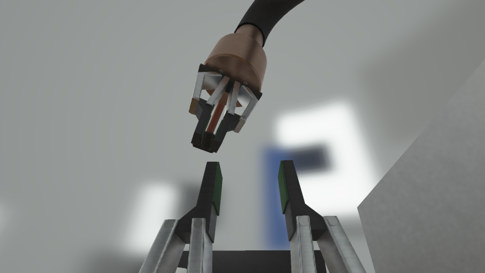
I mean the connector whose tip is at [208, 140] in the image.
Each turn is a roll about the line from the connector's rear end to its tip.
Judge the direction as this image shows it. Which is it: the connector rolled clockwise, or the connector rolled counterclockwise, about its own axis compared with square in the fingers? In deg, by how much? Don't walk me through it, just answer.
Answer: 13° counterclockwise
